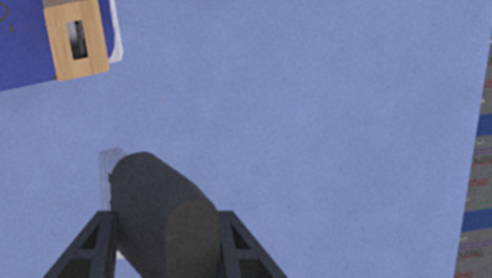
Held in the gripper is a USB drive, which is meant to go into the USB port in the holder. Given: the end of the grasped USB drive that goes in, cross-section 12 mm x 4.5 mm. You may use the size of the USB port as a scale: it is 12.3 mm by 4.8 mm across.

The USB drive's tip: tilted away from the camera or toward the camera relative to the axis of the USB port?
away

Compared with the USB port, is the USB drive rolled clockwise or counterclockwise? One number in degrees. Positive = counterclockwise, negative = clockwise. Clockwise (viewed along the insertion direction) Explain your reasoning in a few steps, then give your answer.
Across its tip, its midline runs from (99, 181) to (121, 176)
Matched to the USB port, that would run from (99, 183) to (121, 174)
So it's rolled about 8° clockwise
So: -8

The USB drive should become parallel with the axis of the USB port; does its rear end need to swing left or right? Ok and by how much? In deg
left, 17°

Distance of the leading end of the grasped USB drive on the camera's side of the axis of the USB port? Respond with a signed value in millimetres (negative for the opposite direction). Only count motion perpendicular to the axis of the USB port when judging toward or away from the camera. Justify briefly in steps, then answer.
Tip at (110, 179), USB port at (77, 40)
Gap along the axis ≈ 78.3 mm
Pushed straight in, it lands at (79, 49)
Its miss has a component of 9.3 px away from the camera
Scale that way ≈ 3.12 px/mm
Offset = 9.3 / 3.12 = 3.0 mm
So: -3.0
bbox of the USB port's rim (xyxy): [65, 19, 88, 60]
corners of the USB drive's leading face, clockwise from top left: (97, 151), (119, 146), (123, 206), (101, 212)
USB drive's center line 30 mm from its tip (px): (186, 247)
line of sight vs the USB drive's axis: 30°
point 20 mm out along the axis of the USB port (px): (82, 62)
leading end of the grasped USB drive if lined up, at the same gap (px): (106, 165)
